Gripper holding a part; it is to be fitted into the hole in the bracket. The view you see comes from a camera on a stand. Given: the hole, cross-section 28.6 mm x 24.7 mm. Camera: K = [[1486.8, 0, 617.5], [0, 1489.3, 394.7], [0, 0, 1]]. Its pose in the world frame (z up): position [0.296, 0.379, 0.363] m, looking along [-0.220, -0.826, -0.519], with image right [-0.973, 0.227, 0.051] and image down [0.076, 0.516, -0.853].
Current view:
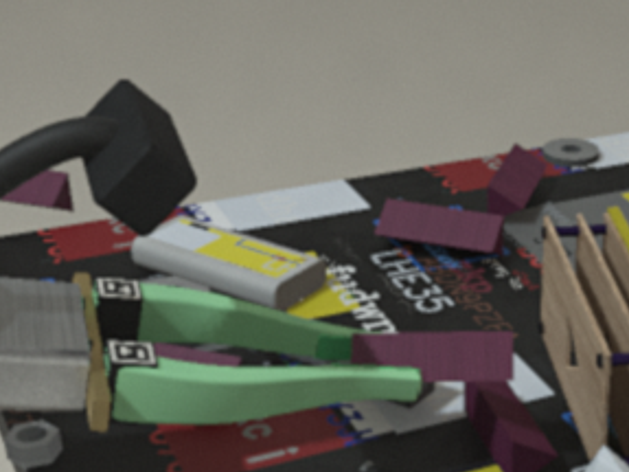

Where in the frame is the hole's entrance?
[570, 347]
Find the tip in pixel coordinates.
[513, 364]
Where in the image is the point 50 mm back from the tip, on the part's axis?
[393, 365]
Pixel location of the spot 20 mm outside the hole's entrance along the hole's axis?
[523, 350]
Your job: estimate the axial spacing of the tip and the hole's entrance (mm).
24 mm
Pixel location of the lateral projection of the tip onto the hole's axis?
[513, 351]
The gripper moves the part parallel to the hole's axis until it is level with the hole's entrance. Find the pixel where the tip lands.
[569, 360]
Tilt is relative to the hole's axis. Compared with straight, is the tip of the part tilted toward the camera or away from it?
The tip is tilted 6° toward the camera.
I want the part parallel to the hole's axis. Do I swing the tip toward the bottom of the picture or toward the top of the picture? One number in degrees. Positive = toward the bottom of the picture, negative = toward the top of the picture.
-3
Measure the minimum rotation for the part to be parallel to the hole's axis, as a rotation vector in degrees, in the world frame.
[0, 0, 7]
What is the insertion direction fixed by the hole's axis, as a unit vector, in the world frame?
[-1.00, 0.00, 0.00]
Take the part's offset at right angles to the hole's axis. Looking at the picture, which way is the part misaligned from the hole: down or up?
Down
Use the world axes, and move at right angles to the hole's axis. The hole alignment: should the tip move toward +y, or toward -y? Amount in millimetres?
0 mm
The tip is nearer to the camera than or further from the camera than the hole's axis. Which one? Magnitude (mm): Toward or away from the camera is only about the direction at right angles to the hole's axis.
Hard to tell from this view: somewhere between 6 mm nearer and 14 mm further. A closer look or another angle would help.
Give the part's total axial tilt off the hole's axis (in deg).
7°
